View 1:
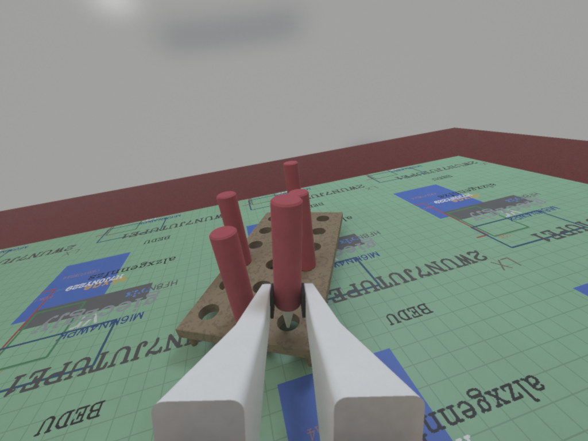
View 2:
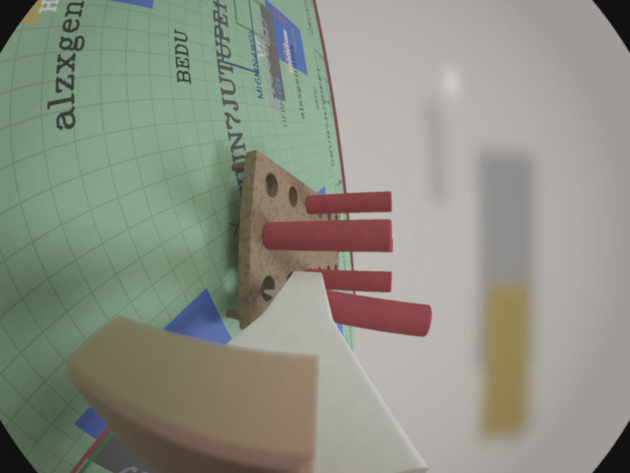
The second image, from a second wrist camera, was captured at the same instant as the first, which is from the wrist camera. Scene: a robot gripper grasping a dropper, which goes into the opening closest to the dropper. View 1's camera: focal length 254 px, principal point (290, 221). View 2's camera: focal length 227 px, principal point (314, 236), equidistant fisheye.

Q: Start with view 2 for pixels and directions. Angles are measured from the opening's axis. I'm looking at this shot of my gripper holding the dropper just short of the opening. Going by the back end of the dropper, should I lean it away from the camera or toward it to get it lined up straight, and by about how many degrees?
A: Toward the camera, 3.3°
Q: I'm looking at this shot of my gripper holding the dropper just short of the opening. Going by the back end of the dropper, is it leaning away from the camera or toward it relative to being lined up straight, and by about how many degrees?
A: Away from the camera, 3.3°
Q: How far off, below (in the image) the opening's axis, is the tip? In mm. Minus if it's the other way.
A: 1.9
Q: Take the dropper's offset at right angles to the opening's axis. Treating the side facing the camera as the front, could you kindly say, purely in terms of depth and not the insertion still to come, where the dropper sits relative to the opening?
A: In front of it
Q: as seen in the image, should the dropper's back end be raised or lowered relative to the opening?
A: it should be raised.
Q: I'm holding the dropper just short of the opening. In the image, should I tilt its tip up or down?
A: Down
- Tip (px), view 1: (288, 326)
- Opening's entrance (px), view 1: (288, 321)
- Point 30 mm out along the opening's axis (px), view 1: (281, 287)
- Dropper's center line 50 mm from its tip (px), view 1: (287, 264)
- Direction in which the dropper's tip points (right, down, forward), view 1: [0.01, 0.90, 0.44]
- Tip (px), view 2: (264, 291)
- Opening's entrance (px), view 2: (268, 288)
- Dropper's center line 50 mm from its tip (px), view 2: (351, 310)
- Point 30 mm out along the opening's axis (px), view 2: (316, 293)
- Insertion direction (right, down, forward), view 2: [-0.94, 0.00, 0.34]
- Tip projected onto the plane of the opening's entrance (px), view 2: (264, 291)
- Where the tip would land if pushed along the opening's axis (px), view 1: (288, 326)
